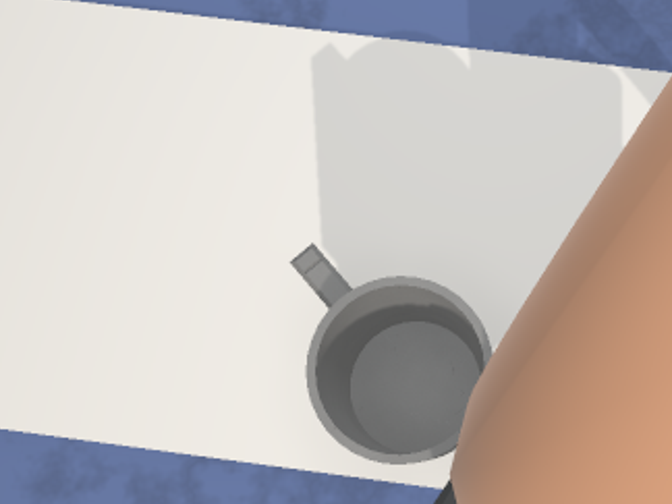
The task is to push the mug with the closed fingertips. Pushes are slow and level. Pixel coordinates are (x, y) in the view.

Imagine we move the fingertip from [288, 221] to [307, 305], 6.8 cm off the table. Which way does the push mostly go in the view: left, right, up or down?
down

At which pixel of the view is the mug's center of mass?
[400, 368]

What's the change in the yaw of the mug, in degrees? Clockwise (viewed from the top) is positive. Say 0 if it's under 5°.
-15
